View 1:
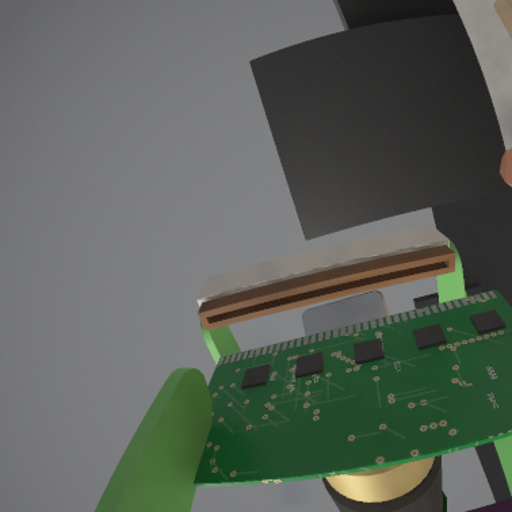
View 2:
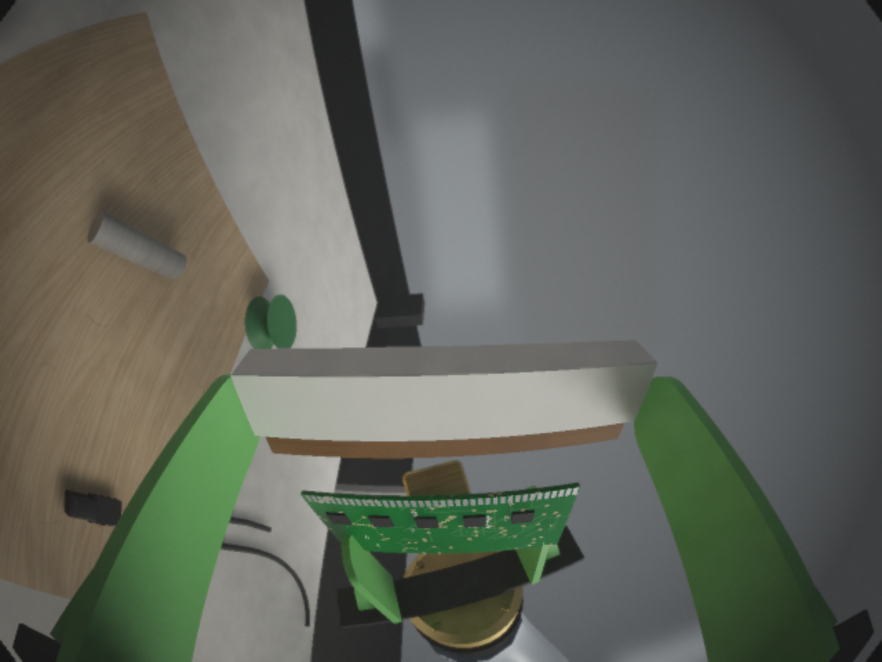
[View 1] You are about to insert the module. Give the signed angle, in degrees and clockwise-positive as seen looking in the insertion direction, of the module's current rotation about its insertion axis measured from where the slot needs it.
-5°
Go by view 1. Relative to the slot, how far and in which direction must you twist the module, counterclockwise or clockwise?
Twist it 5° clockwise.
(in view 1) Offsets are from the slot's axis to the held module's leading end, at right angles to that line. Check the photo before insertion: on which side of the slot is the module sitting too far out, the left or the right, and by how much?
The right, 4.1 mm
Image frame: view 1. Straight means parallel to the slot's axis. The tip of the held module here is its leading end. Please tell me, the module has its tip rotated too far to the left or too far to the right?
Too far to the right.
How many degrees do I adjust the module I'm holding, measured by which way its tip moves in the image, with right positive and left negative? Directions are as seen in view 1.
-7°
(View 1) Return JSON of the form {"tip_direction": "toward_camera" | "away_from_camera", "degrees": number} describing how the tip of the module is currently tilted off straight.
{"tip_direction": "away_from_camera", "degrees": 3}
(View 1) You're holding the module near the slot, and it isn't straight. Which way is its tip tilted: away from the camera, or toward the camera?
away
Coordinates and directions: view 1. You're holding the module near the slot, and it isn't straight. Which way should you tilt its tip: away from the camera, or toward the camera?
toward
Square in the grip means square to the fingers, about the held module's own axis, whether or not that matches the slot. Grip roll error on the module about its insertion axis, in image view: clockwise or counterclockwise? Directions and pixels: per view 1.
counterclockwise
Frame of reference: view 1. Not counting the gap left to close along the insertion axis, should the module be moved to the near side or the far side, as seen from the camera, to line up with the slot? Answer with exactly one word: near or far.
near
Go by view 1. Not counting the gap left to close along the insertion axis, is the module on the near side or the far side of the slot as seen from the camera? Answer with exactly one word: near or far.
far
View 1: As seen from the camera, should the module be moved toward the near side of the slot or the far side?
near
